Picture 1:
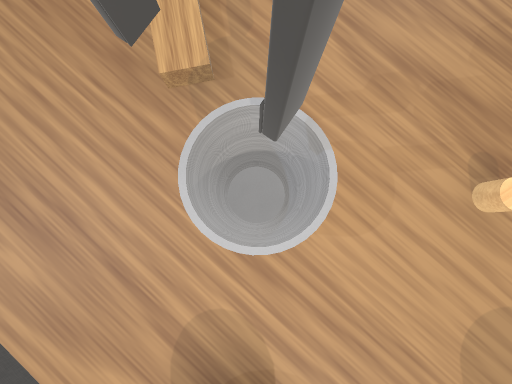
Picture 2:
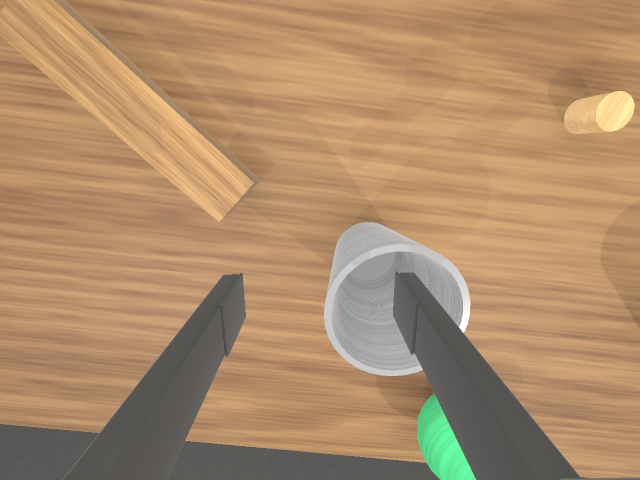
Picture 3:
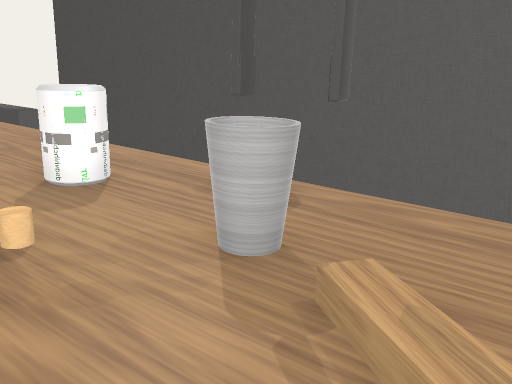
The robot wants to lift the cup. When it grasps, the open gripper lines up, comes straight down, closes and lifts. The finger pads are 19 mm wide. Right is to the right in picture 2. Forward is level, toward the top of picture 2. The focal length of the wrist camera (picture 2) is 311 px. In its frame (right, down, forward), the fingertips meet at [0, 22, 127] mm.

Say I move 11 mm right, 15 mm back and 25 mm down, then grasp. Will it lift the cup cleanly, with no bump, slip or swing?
Yes

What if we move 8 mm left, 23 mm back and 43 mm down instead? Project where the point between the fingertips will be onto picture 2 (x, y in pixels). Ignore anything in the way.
[305, 299]

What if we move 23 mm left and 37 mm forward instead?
[256, 204]
